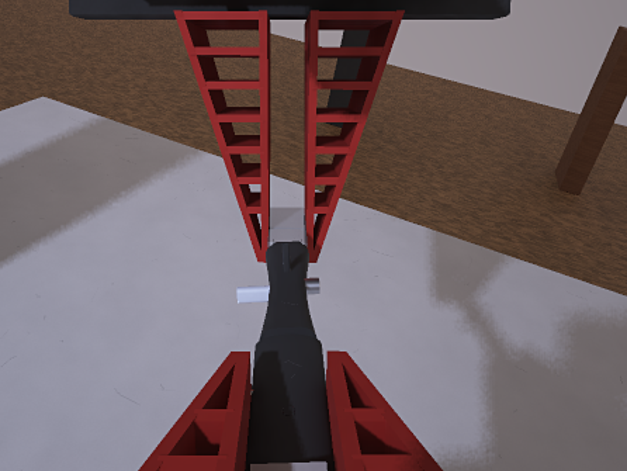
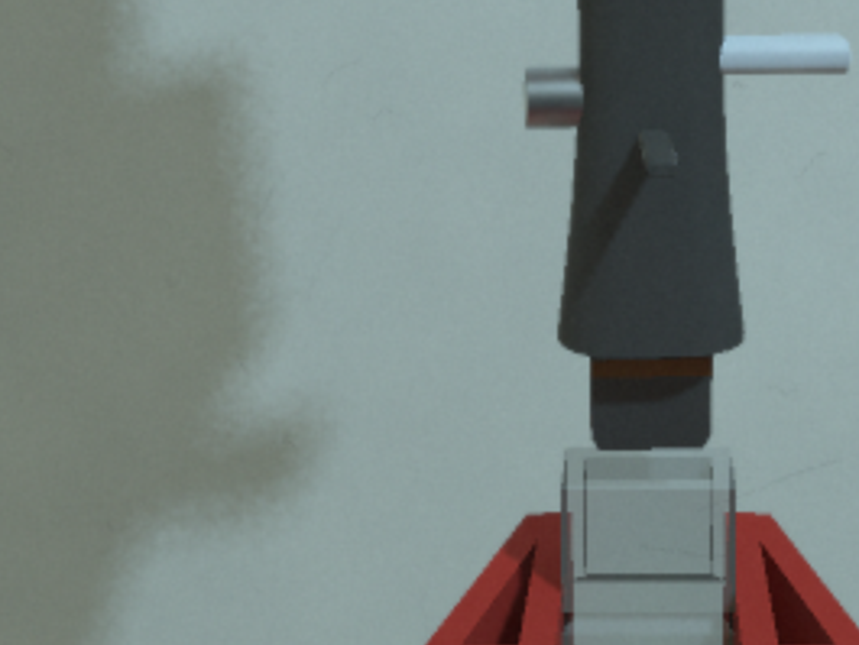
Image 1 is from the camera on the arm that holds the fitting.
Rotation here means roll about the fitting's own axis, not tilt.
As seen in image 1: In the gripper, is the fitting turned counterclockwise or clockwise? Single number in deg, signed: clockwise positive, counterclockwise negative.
-2

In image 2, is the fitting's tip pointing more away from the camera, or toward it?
away
